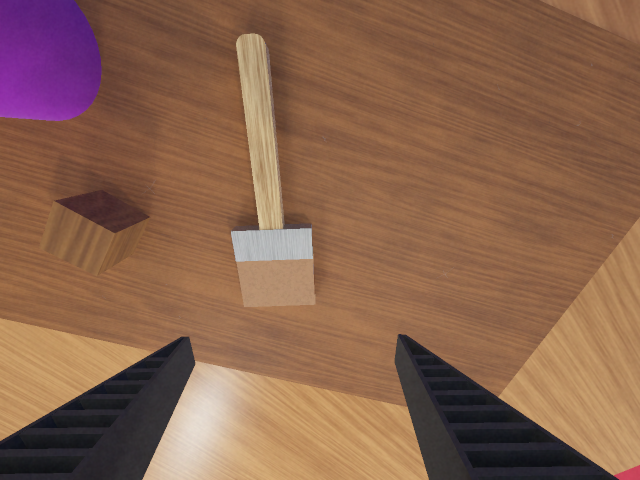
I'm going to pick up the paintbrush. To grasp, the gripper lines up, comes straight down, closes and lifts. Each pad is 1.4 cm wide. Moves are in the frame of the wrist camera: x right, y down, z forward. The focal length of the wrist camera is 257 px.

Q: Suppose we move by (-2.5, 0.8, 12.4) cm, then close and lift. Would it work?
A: Yes.

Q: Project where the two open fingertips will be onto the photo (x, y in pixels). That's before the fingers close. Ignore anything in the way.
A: (233, 299) and (325, 298)

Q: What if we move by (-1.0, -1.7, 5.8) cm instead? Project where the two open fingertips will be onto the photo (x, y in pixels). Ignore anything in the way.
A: (223, 283) and (353, 282)

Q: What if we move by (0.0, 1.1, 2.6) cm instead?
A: (217, 350) and (380, 348)
